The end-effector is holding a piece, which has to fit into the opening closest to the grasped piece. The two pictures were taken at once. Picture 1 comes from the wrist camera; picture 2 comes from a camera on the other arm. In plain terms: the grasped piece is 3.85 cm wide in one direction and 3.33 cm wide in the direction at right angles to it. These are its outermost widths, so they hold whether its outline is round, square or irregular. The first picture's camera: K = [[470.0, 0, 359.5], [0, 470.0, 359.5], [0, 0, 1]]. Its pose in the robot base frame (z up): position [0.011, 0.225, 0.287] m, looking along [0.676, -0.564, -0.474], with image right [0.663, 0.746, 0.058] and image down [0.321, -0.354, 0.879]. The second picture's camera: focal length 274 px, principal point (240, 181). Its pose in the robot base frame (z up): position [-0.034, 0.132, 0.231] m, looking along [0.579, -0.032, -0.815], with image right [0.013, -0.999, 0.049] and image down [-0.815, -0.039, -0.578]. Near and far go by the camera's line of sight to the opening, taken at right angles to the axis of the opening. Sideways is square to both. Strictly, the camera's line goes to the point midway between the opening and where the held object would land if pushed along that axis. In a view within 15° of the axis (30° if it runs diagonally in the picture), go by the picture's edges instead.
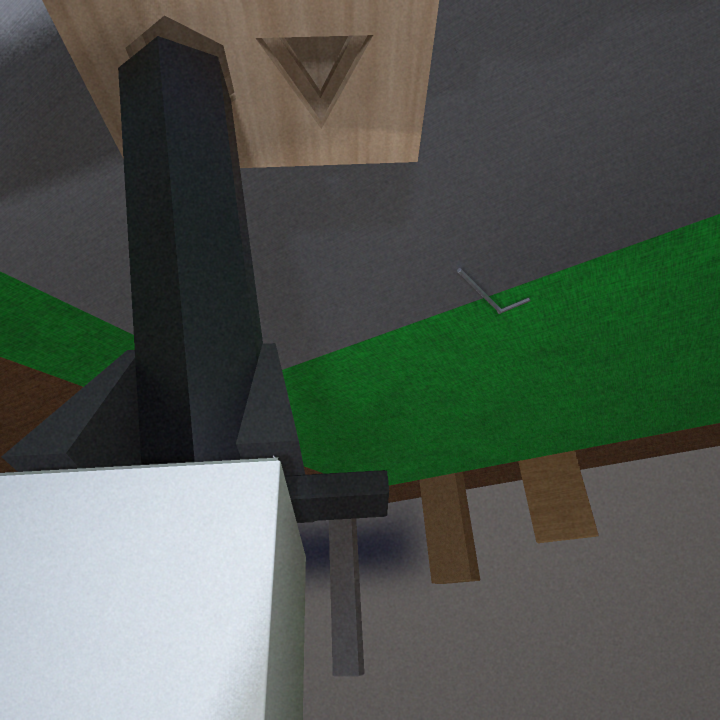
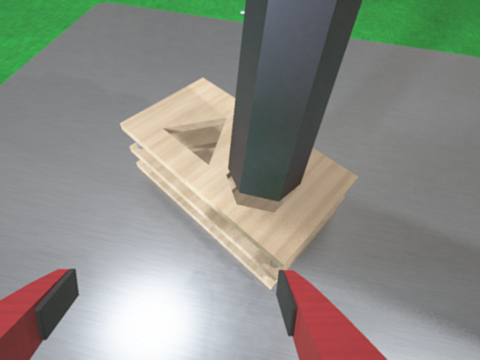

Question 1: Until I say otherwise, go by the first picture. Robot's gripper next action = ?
Swing the piece's tail end 12° left and 9° closer to the camera, pivoting on its tip. Shift the piece 1.3 mm right. Then push it straight in.
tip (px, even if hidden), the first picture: (177, 82)
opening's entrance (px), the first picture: (183, 75)
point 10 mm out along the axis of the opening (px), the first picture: (180, 91)
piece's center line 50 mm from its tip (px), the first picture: (189, 204)
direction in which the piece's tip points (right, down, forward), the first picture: [-0.18, -0.95, 0.25]
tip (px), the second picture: (263, 177)
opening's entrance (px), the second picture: (261, 182)
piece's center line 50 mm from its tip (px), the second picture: (284, 82)
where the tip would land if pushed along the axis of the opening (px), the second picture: (262, 183)
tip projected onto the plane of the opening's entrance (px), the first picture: (179, 73)
